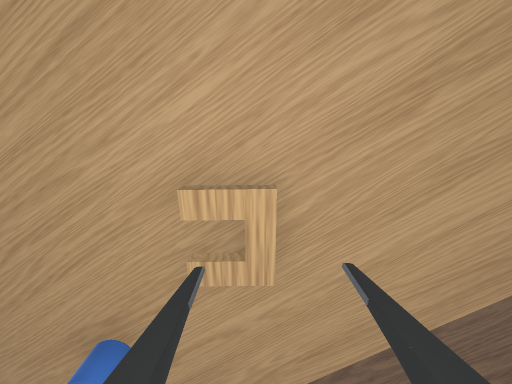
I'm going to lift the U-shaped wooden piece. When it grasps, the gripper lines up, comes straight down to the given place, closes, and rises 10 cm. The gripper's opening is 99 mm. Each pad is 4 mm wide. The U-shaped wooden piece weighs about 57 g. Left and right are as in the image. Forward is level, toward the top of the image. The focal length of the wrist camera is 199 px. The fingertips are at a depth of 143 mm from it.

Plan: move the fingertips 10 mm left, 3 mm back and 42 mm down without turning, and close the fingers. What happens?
The fingers miss it, and close on air.
